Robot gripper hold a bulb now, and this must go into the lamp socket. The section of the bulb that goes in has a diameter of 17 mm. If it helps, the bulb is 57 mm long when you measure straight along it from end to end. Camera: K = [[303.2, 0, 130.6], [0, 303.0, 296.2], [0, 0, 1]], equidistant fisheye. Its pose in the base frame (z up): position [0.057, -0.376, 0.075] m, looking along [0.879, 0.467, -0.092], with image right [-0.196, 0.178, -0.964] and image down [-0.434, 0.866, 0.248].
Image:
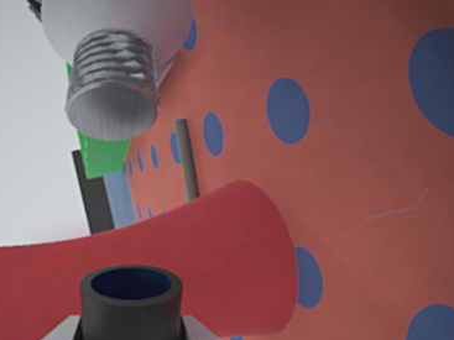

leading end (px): (111, 115)
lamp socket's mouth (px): (131, 281)
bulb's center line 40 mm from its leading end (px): (117, 10)
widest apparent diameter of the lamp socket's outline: 82 px
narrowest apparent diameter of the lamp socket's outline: 33 px
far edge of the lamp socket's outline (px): (130, 267)
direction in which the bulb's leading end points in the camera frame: [0.00, 0.99, -0.12]

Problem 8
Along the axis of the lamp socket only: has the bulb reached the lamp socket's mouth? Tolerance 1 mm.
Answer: no
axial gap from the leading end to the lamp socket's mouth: 33.8 mm
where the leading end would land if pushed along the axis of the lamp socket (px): (114, 289)

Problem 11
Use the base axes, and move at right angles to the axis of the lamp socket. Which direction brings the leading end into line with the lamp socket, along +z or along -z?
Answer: -z

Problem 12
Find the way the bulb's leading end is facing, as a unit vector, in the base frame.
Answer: [-0.54, 0.80, 0.26]

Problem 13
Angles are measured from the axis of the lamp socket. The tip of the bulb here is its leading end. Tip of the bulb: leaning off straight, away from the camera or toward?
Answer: Toward

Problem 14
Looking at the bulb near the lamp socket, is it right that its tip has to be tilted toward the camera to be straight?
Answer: No

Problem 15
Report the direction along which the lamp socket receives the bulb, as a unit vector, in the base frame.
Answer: [0.00, 0.98, 0.18]

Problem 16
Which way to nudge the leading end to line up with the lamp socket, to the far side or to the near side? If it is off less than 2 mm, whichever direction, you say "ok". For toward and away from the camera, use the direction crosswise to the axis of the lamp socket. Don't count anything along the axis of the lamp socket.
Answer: far side

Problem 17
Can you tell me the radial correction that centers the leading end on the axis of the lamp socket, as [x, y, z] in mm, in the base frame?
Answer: [2.9, 0.7, -4.0]
